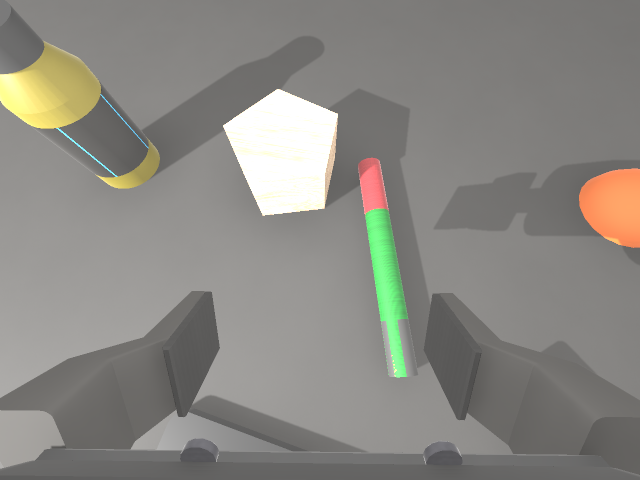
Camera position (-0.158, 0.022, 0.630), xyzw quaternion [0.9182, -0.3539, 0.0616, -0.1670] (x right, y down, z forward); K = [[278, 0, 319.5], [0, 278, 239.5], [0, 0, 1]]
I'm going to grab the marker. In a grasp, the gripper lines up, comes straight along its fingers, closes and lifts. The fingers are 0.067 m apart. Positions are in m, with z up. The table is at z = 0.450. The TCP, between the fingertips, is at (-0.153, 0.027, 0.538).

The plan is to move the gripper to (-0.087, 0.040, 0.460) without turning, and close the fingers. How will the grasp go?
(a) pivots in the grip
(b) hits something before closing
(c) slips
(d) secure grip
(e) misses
d

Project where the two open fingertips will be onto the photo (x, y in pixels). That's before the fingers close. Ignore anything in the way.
(332, 242) and (435, 243)

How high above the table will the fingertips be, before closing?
0.010 m
